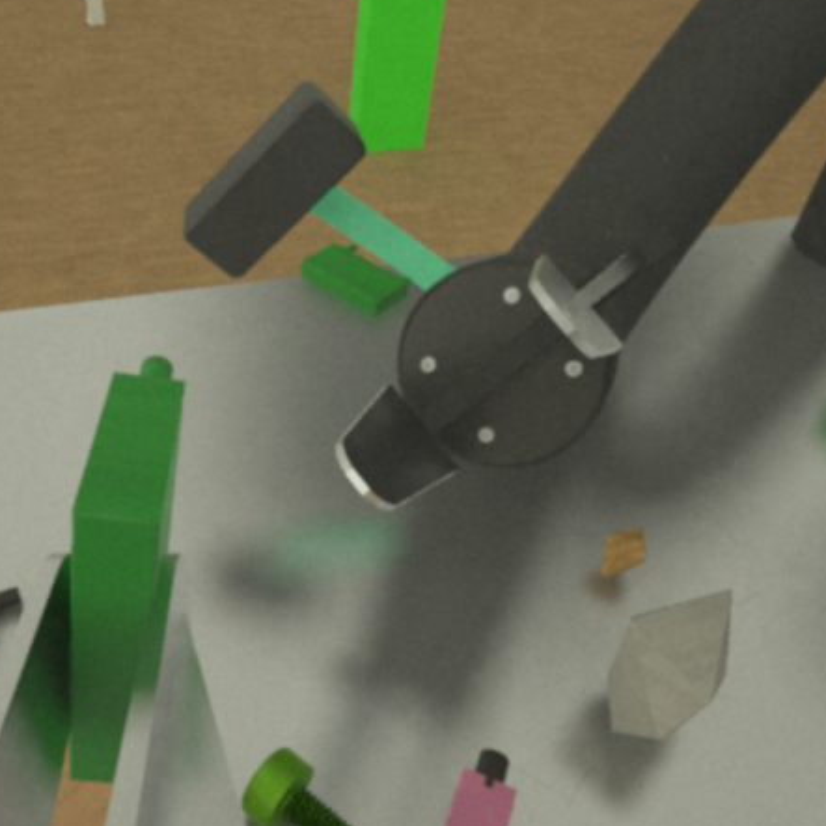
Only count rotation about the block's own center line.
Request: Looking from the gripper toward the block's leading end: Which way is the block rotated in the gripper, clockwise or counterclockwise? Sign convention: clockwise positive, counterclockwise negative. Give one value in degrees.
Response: 9
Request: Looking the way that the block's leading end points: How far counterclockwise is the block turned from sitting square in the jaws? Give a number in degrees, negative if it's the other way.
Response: -9
